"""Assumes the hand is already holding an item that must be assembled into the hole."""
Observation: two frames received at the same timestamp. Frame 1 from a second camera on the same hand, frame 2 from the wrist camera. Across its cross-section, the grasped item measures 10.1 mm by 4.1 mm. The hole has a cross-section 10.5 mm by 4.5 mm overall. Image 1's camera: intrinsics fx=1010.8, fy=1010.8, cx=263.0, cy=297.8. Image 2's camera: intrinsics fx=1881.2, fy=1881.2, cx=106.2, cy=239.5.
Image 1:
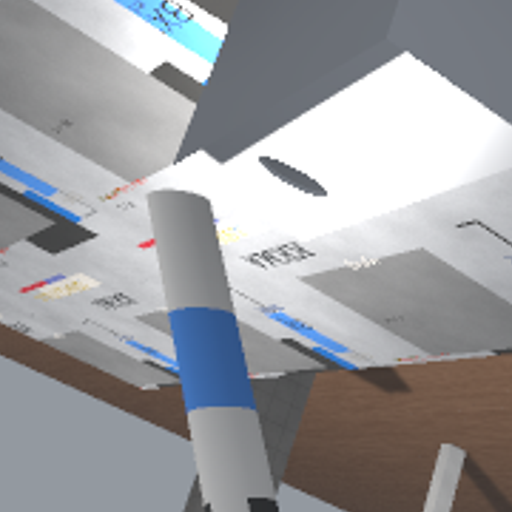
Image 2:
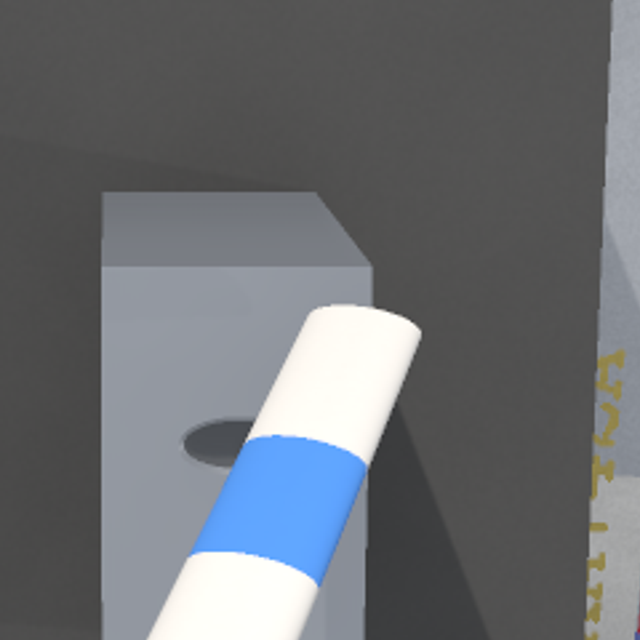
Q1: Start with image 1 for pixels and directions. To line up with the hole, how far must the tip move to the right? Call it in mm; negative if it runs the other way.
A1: 13.7
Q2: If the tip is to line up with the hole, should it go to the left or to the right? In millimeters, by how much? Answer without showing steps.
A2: 13.7 mm right
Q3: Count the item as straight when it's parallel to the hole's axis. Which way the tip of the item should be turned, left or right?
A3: It should be turned to the right.
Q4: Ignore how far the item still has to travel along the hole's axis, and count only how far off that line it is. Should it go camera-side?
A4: Yes.
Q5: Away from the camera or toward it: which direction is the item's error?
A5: Away from the camera.
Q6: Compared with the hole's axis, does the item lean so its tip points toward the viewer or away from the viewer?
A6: Away
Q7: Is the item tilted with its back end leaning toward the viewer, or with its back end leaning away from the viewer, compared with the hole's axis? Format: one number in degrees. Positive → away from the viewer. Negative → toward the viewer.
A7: -15
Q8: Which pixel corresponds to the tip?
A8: (178, 199)
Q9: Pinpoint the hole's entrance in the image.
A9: (293, 177)
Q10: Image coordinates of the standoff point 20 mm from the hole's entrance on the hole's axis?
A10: (246, 308)
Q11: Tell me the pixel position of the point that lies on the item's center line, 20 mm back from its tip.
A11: (204, 323)
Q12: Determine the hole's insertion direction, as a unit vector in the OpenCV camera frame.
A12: [0.31, -0.89, 0.32]
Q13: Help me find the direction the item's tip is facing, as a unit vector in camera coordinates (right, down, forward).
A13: [-0.21, -0.86, 0.46]
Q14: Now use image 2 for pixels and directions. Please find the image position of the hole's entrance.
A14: (241, 446)
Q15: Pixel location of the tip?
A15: (363, 326)
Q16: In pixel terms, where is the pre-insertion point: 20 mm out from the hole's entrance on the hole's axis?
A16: (259, 514)
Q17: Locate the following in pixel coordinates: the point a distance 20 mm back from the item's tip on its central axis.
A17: (300, 467)
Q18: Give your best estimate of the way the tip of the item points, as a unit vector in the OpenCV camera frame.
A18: [0.35, -0.51, 0.78]
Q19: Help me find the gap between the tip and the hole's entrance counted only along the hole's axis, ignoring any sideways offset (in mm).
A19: 5.8
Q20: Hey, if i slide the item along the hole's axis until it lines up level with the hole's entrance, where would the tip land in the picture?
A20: (355, 313)
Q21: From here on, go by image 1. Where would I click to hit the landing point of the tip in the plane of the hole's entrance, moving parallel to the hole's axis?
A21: (192, 164)
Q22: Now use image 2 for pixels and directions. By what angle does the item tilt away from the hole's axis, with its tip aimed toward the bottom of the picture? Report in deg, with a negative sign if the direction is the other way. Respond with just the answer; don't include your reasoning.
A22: -22
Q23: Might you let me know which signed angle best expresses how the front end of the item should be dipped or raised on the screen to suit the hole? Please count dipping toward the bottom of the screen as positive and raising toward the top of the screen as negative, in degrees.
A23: +22°
